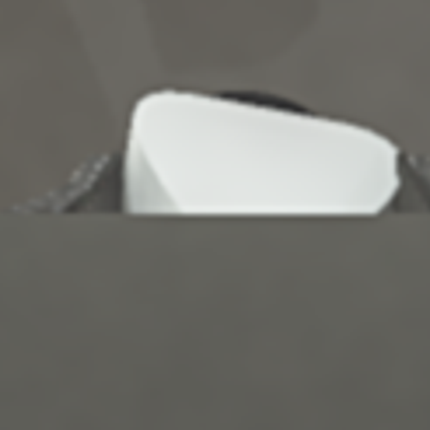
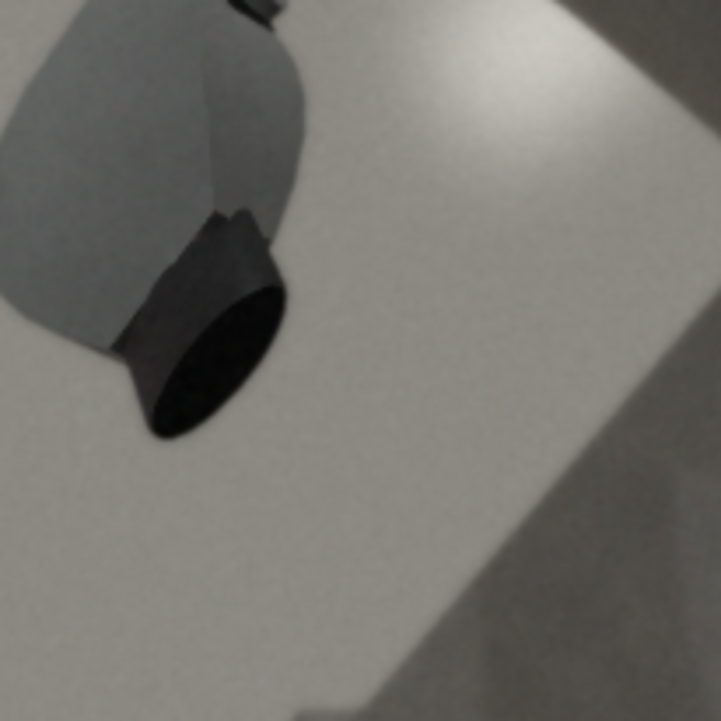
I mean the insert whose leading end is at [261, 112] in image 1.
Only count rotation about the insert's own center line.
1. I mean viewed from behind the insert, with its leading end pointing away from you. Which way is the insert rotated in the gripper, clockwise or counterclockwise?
Clockwise
